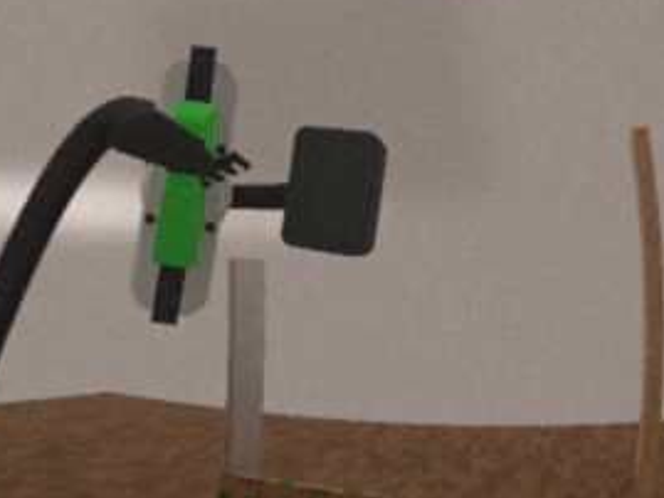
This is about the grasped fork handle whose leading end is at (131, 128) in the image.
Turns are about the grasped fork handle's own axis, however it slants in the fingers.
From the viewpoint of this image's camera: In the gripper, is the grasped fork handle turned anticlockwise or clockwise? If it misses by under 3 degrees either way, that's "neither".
anticlockwise
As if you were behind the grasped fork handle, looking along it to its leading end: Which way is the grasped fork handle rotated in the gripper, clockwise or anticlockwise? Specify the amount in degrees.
clockwise, 31.2 degrees
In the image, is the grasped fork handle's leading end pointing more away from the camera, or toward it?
toward
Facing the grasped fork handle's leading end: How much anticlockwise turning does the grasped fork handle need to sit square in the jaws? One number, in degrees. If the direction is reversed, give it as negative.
-31.2
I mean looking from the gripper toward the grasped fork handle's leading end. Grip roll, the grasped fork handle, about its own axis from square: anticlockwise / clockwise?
clockwise
